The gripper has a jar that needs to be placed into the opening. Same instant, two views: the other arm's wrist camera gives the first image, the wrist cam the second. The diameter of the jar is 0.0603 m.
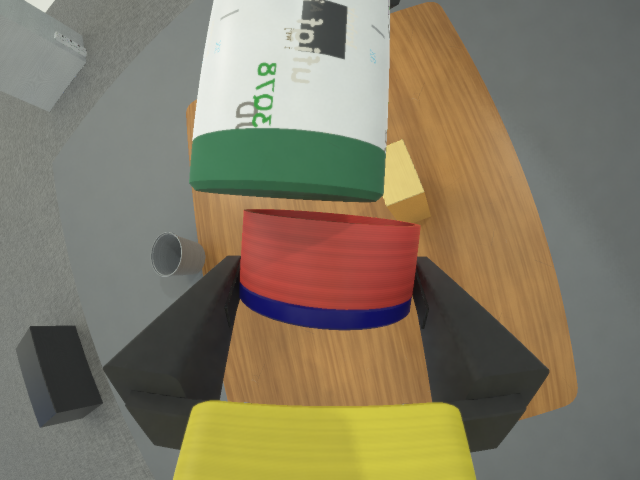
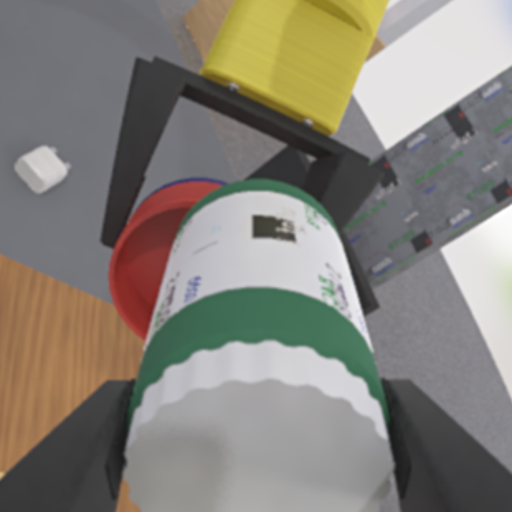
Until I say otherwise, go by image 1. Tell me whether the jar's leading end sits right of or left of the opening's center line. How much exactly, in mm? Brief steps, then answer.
Leading end at [285, 195], opening at [332, 216]
Gap along the axis ≈ 6.3 mm
Pushed straight in, it lands at [284, 215]
Its miss has a component of 47.8 px left
Scale that way ≈ 2.9 px/mm
Offset = 47.8 / 2.9 = 16.5 mm
Final answer: Left, 16.5 mm
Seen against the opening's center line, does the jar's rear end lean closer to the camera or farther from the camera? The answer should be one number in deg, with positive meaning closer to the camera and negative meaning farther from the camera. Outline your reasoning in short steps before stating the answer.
Leading end at [285, 195]
50 mm back along its center line: [297, 48]
If it were straight, that would be at [300, 46]
The difference has a component of 2.3 px farther from the camera
At about 1.18 px/mm, that's 2.3 / 1.18 = 1.9 mm
Its rear end leans asin(1.9 / 50) = 2° that way, so its leading end points closer to the camera
Final answer: -2
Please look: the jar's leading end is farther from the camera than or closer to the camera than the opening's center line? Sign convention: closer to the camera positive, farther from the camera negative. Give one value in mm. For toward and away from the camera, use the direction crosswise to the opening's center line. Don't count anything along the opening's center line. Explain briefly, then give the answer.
Image 1: leading end at [285, 195], opening at [332, 216]
Image 2: leading end at [257, 256], opening at [193, 284]
Let g be the gap along the axis, d the offset away from image 1's camera, and s the offset to the right in image 1
s ≈ -16.5 mm
In image 1 it looks 5.2 mm out along the axis: 1.0 g + 0.05 d = 5.2
In image 2 it looks -14.6 mm out along the axis: 0.45 g + 0.88 d - 0.17 s = -14.6
Solving: g = 6.4 mm, d = -23.0 mm
Final answer: 23.0
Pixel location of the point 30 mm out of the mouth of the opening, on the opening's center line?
[339, 137]
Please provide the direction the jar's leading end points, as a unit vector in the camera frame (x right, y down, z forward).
[-0.07, 0.99, 0.08]
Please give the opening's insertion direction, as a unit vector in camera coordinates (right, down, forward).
[-0.08, 0.99, 0.11]
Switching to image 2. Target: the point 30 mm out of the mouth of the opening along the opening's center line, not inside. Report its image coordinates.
[185, 323]
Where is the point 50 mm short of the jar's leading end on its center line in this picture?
[257, 332]
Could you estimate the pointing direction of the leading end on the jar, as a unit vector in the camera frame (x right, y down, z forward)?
[0.01, -0.57, 0.82]
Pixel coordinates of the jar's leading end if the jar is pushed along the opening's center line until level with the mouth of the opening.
[257, 249]
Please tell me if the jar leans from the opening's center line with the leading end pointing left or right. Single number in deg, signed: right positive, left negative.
0
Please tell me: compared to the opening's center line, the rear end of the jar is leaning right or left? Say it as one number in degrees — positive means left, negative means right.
0
